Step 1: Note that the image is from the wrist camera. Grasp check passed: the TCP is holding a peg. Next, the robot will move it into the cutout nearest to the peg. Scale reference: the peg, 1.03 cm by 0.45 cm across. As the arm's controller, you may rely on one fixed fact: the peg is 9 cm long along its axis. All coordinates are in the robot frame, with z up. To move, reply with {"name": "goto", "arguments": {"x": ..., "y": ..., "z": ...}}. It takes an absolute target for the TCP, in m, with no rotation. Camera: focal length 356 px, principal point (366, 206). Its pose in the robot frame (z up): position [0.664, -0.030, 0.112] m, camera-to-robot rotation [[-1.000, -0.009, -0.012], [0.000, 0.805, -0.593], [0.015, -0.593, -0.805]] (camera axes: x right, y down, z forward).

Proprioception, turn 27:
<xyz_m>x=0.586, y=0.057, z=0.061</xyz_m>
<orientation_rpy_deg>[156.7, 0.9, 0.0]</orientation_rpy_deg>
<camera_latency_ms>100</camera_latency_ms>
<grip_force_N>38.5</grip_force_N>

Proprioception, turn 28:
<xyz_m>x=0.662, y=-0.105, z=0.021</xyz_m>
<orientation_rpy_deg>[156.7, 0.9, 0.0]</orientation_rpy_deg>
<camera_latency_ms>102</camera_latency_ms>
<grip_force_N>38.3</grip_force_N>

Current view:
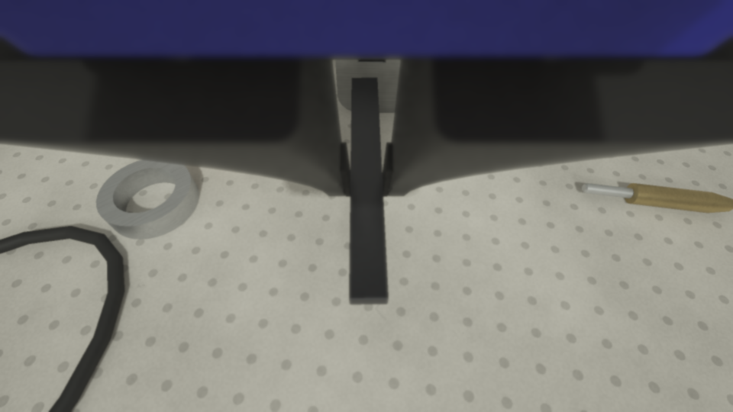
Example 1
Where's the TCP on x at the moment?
0.662

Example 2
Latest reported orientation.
[156.7, 0.9, 0.0]

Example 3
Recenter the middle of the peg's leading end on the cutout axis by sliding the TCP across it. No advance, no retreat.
{"name": "goto", "arguments": {"x": 0.659, "y": -0.105, "z": 0.025}}
